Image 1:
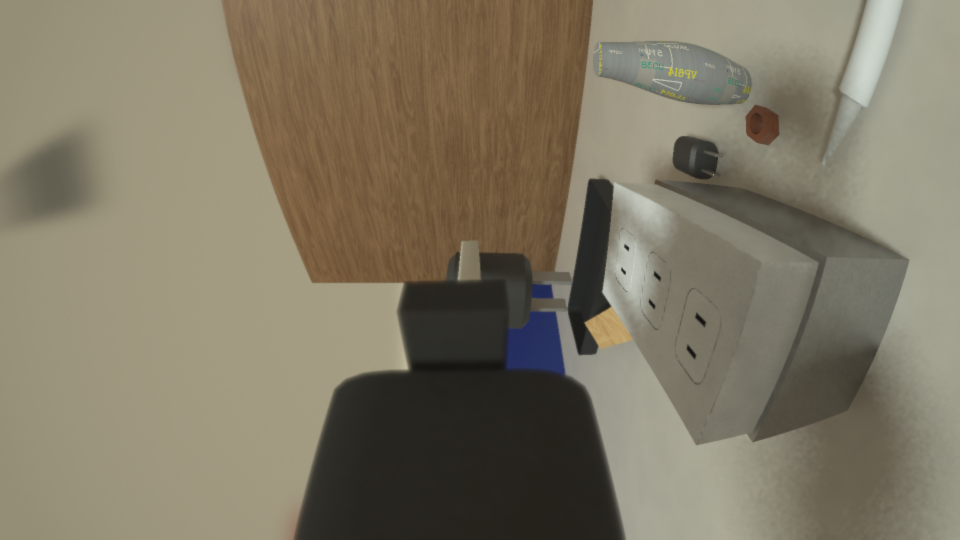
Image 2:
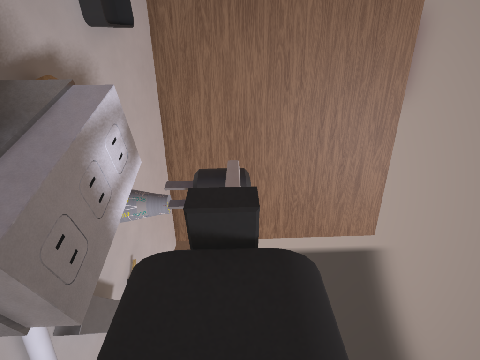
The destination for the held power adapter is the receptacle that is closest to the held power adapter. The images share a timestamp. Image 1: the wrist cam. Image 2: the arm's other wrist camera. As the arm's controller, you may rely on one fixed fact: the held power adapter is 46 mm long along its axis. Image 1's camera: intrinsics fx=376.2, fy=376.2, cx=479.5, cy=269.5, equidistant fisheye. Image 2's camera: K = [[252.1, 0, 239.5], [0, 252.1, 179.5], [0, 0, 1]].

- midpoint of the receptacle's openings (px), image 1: (654, 290)
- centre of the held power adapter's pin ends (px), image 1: (568, 292)
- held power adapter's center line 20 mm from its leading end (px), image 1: (516, 291)
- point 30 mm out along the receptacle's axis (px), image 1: (587, 291)
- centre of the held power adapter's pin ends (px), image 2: (166, 195)
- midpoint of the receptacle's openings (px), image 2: (97, 190)
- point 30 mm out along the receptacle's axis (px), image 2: (151, 188)
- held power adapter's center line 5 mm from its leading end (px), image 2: (176, 195)
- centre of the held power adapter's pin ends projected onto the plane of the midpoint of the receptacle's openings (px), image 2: (95, 197)
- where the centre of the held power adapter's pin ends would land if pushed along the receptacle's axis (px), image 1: (659, 290)

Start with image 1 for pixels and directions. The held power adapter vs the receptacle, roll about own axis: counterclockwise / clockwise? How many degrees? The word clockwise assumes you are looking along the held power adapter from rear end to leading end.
clockwise, 11.3°

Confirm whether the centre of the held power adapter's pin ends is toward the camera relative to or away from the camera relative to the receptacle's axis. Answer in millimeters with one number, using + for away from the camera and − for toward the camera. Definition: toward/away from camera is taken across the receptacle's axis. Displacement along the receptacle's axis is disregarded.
-4.2

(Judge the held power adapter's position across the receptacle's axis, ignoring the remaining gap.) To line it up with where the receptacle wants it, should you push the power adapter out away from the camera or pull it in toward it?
Push out

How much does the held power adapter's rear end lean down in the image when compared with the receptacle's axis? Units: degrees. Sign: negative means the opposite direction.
-1.7
